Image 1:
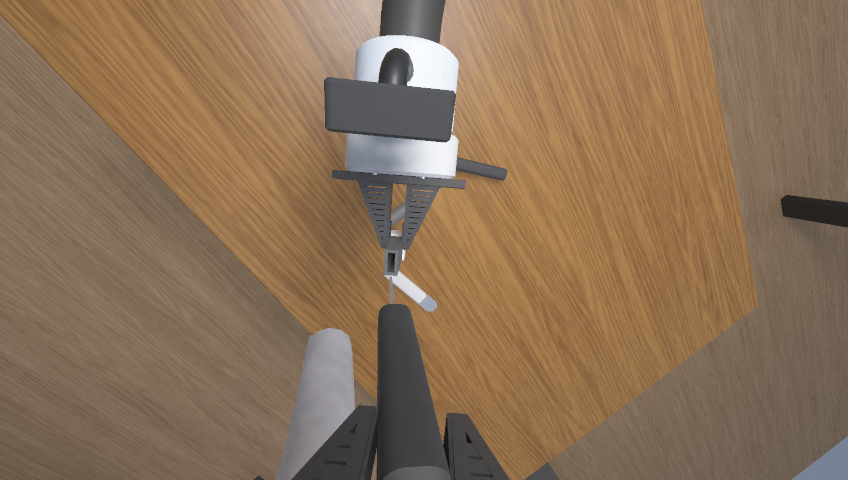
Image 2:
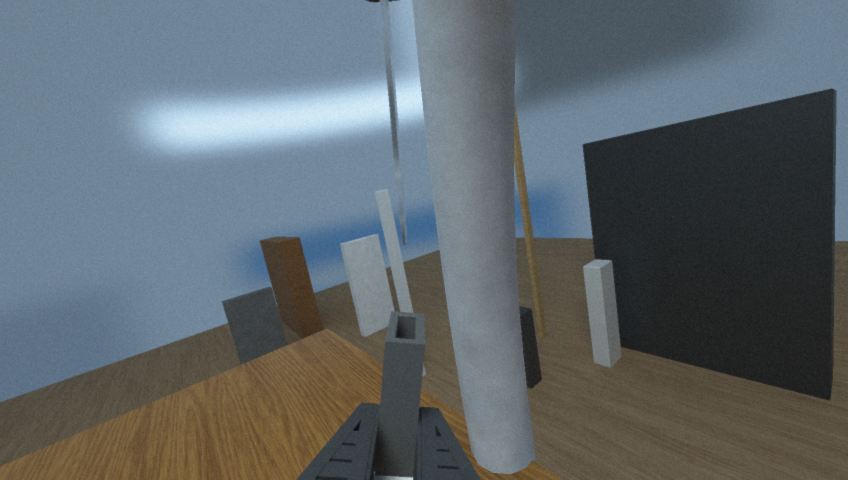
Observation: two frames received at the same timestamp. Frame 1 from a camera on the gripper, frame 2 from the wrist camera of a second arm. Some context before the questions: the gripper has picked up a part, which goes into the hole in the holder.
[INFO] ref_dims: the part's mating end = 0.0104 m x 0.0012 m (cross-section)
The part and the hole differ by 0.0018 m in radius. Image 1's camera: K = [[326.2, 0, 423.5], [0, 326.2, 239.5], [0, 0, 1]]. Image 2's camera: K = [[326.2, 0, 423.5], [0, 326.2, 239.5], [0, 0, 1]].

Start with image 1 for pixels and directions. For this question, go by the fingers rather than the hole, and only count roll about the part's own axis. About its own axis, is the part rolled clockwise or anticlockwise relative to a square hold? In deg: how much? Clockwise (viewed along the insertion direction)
0 degrees
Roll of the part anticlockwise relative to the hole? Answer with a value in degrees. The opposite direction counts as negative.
0
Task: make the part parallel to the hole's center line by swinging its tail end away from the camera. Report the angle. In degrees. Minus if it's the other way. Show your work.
Leading end at [389, 281]
50 mm back along its center line: [393, 314]
If it were straight, that would be at [376, 322]
The difference has a component of 12.2 px nearer to the camera
At about 1.86 px/mm, that's 12.2 / 1.86 = 6.6 mm
Its tail end leans asin(6.6 / 50) = 8° that way, so its leading end points further from the camera
=> +8
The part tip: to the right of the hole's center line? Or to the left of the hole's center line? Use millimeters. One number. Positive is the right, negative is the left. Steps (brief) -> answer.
Leading end at [389, 281], hole at [390, 262]
Gap along the axis ≈ 21.4 mm
Pushed straight in, it lands at [393, 269]
Its miss has a component of 4.9 px to the right
Scale that way ≈ 1.45 px/mm
Offset = 4.9 / 1.45 = 3.4 mm
=> +3.4
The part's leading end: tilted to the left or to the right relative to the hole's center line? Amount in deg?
7 degrees left
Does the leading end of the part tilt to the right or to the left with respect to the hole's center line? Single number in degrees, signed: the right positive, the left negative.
-7
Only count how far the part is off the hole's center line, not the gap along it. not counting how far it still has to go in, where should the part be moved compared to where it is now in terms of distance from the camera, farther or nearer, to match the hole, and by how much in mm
nearer, 3.7 mm
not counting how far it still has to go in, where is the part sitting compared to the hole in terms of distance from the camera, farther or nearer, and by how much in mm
farther, 3.7 mm
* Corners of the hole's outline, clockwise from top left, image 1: [387, 252], [394, 253], [393, 272], [387, 272]
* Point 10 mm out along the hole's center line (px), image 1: [389, 268]
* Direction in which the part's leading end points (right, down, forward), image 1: [-0.14, -0.19, 0.97]
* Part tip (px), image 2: [405, 241]
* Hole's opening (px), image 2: [406, 326]
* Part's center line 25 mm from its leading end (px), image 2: [396, 143]
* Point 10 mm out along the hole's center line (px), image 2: [409, 289]
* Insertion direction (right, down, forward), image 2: [-0.09, 0.98, 0.16]
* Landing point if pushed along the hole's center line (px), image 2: [398, 318]
